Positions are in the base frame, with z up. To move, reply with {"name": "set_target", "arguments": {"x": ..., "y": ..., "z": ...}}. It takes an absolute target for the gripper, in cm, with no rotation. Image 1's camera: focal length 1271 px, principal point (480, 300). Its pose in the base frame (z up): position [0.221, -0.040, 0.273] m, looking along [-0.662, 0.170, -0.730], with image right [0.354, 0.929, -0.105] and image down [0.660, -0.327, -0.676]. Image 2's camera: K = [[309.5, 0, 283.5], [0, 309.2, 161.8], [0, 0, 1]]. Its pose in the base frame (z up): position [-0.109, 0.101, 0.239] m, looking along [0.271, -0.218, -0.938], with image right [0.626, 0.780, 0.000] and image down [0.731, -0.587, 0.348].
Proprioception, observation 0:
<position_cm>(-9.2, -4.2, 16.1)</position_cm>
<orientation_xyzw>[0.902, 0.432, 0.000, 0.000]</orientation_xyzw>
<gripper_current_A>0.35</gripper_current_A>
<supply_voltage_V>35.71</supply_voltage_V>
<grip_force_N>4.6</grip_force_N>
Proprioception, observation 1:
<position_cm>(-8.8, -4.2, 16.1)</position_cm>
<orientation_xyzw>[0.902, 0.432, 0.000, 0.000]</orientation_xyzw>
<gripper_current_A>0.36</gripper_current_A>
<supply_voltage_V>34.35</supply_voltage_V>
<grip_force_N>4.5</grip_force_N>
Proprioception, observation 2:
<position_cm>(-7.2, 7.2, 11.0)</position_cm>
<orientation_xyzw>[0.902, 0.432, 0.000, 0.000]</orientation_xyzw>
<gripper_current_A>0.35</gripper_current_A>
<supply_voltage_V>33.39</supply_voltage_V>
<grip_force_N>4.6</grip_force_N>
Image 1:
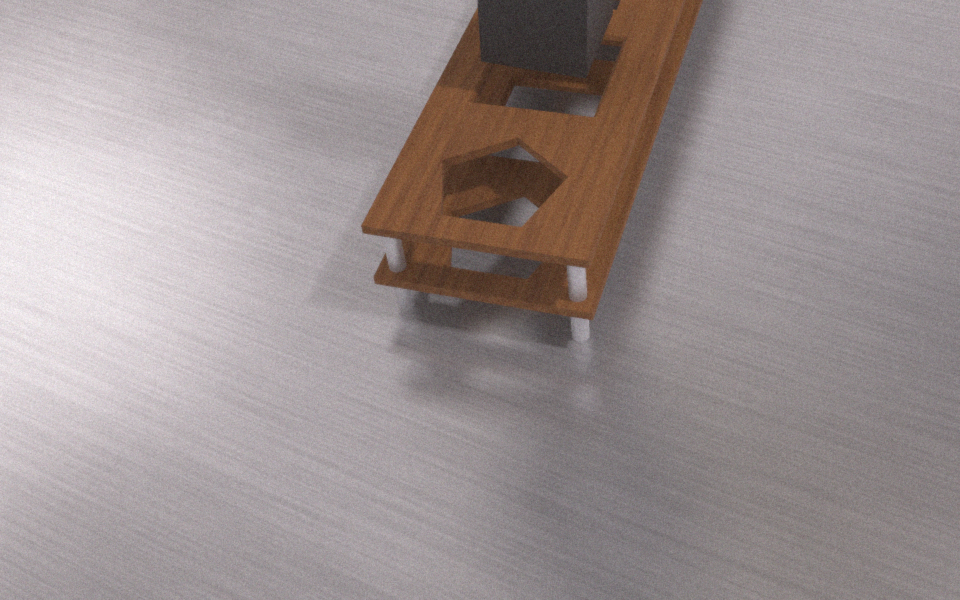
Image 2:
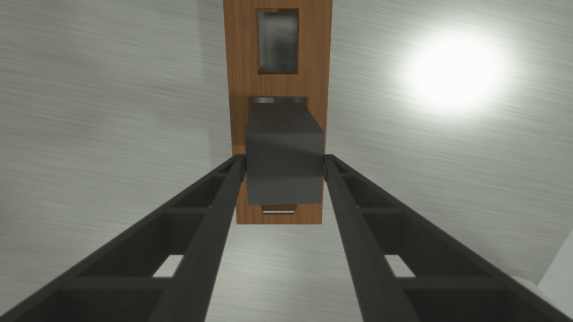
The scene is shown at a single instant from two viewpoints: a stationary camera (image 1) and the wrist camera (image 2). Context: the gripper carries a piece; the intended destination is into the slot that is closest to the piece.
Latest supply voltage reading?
33.39 V
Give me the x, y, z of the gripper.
(-7.2, 7.2, 11.0)
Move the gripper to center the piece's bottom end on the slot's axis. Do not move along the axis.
{"name": "set_target", "arguments": {"x": -7.1, "y": 7.1, "z": 11.0}}
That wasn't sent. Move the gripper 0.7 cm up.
{"name": "set_target", "arguments": {"x": -7.2, "y": 7.2, "z": 11.7}}
